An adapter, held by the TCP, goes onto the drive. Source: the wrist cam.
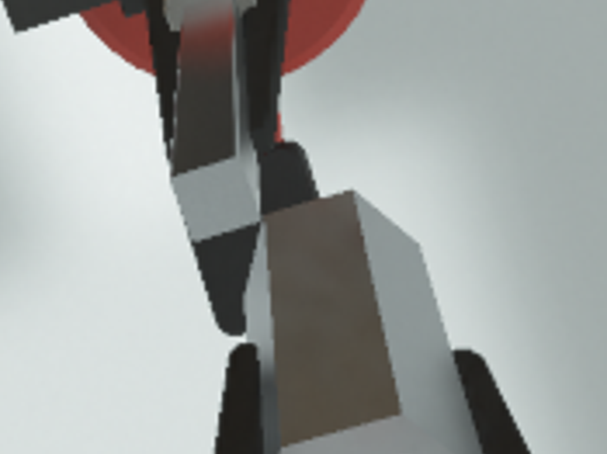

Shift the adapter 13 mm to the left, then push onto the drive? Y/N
Yes. It's already straight, so go ahead.
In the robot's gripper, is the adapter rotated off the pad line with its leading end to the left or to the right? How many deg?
0°
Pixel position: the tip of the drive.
(215, 199)
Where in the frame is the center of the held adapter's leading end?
(331, 269)
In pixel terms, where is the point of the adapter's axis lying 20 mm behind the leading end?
(346, 361)
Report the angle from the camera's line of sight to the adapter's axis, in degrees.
28
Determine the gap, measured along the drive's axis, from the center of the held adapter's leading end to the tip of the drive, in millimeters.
21
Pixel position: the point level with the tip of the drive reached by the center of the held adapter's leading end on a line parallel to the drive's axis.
(318, 192)
